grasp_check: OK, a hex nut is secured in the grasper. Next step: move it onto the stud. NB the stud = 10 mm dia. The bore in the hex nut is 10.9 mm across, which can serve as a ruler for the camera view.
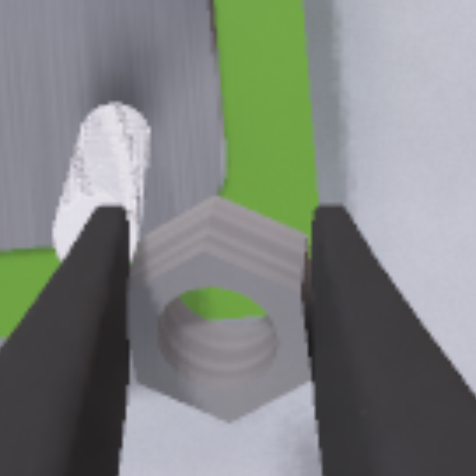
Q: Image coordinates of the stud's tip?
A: (96, 237)
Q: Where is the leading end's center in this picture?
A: (228, 277)
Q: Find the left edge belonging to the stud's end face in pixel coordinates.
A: (53, 234)
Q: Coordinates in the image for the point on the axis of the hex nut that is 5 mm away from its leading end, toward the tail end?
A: (221, 312)
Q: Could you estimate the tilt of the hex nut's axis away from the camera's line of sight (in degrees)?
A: 38
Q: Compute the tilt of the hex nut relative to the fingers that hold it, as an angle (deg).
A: 20
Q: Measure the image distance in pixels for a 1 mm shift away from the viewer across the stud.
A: 8.9
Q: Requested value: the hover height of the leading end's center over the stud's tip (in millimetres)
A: 28
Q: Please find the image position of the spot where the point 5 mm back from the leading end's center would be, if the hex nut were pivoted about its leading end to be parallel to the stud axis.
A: (229, 297)
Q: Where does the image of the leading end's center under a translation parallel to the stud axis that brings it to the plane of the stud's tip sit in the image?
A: (224, 182)
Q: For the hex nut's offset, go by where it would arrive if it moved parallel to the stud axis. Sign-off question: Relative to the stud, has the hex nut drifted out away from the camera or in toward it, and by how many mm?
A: In toward the camera, 7 mm
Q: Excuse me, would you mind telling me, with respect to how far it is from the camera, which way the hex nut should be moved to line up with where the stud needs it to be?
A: Farther from the camera
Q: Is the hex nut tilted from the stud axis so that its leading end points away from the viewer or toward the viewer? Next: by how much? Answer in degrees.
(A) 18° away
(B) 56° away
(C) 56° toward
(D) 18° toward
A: D
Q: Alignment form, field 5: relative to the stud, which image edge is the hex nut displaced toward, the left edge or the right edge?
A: Right edge
